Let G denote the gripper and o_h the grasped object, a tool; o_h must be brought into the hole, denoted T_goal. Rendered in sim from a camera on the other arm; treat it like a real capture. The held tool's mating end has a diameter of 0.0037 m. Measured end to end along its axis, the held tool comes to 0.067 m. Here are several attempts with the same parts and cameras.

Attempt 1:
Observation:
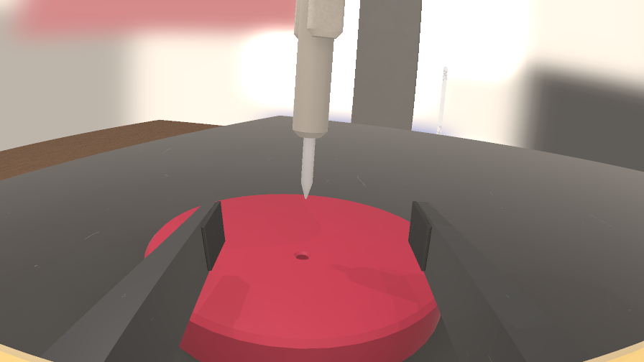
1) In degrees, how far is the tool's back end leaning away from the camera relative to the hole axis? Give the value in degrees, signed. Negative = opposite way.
0
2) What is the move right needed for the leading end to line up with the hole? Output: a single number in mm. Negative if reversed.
0
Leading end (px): (305, 198)

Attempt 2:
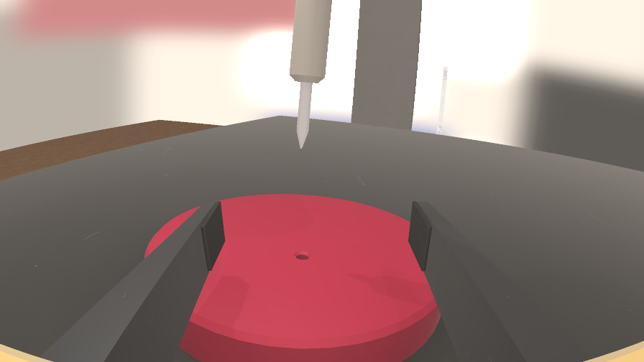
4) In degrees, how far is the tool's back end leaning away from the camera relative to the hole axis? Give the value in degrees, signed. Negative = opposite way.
1
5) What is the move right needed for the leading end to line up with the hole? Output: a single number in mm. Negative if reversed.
2
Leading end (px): (301, 148)
